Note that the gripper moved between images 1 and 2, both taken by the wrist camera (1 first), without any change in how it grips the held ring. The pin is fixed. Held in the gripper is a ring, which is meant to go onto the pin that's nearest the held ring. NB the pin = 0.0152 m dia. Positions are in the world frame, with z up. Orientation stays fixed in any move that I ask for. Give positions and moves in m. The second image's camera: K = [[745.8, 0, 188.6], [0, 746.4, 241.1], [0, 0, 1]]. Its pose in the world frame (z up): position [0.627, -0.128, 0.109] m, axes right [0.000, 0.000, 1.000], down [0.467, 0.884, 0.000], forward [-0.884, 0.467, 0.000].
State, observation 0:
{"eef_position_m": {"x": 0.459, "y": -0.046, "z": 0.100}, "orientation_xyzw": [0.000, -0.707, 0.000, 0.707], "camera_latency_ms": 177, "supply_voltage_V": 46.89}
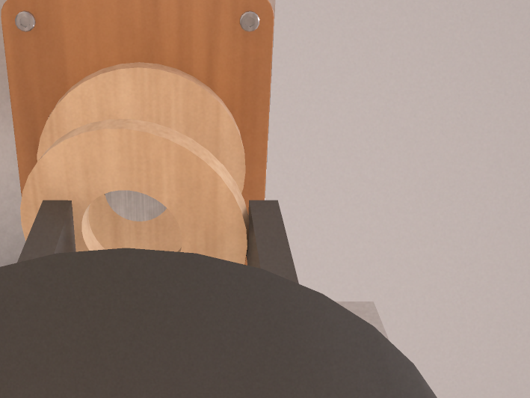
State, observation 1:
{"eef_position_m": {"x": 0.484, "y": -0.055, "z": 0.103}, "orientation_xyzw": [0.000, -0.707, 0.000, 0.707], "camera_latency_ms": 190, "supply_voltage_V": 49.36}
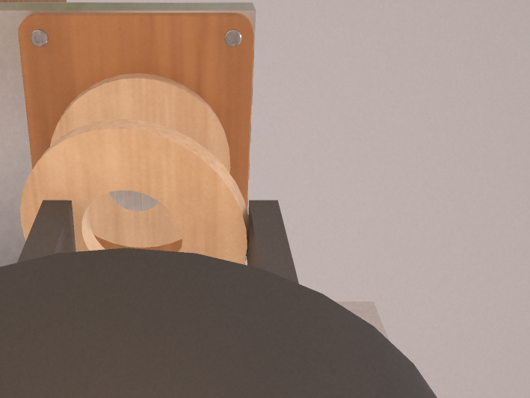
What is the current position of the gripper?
{"x": 0.484, "y": -0.055, "z": 0.103}

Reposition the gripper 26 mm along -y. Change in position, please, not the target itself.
{"x": 0.000, "y": -0.026, "z": 0.000}

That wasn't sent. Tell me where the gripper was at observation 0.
{"x": 0.459, "y": -0.046, "z": 0.100}
